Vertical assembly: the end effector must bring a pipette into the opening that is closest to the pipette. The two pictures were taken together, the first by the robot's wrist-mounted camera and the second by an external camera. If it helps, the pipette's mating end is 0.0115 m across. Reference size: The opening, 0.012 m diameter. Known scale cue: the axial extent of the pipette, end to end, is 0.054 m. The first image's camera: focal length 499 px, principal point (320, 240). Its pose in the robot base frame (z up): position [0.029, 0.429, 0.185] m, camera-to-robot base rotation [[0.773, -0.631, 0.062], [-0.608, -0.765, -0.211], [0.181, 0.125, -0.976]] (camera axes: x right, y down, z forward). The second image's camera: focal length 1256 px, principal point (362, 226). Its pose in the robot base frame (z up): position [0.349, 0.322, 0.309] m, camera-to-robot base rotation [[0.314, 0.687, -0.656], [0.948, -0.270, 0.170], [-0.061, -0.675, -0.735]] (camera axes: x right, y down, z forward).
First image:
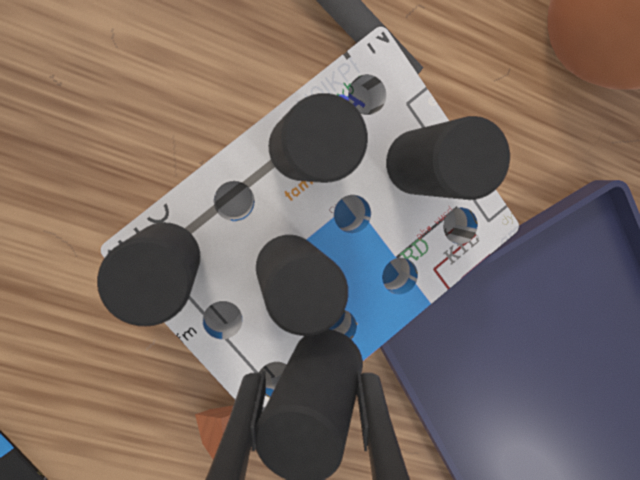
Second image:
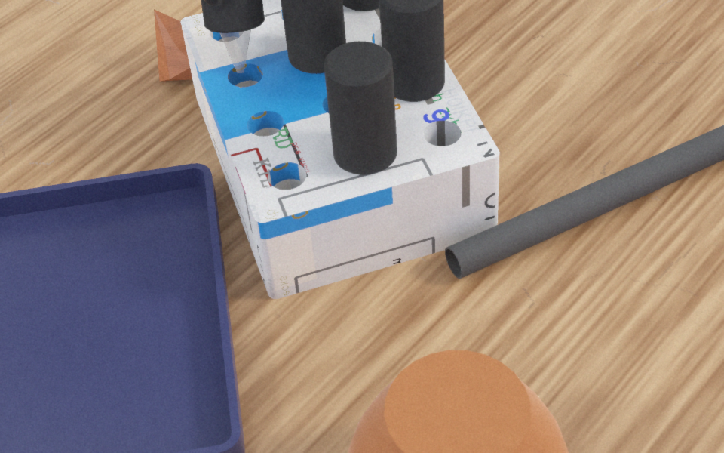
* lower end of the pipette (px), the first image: (337, 333)
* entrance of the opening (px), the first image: (338, 327)
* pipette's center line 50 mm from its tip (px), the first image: (300, 436)
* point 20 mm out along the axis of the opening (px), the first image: (354, 348)
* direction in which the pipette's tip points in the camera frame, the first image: [0.20, -0.28, 0.94]
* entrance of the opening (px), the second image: (245, 75)
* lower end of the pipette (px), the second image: (240, 72)
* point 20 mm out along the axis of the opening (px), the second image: (237, 28)
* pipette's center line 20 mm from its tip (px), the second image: (233, 13)
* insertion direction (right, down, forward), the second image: [0.06, 0.67, 0.74]
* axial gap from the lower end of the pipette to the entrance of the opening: 0.6 mm
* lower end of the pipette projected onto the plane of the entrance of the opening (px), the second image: (240, 73)
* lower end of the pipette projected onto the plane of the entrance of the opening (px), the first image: (337, 333)
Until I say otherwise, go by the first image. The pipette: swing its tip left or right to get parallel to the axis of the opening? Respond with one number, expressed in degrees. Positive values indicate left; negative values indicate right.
+22
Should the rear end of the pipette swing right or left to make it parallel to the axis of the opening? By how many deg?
right, 22°
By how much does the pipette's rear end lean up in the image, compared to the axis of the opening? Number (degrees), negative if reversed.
-9
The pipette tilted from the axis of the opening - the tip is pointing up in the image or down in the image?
up
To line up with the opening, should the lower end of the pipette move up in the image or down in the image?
up
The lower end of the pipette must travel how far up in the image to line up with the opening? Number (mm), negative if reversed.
+1.9
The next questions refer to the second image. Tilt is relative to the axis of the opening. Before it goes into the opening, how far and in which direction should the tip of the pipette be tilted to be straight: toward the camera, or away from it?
23° away from the camera
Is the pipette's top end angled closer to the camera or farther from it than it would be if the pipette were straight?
It's angled farther from the camera.
